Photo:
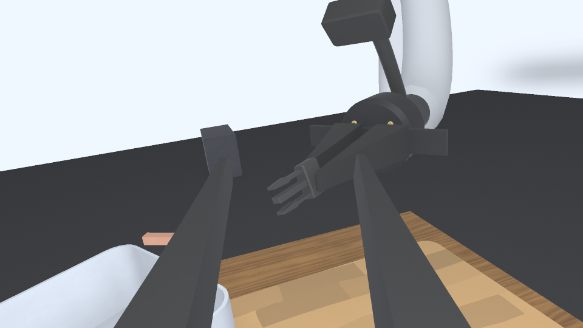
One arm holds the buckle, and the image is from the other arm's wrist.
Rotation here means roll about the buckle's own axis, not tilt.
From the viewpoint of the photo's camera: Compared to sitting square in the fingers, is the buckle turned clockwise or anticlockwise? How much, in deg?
17 deg anticlockwise

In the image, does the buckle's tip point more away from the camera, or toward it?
Toward

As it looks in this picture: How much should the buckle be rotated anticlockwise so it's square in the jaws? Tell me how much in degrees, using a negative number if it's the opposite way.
-17
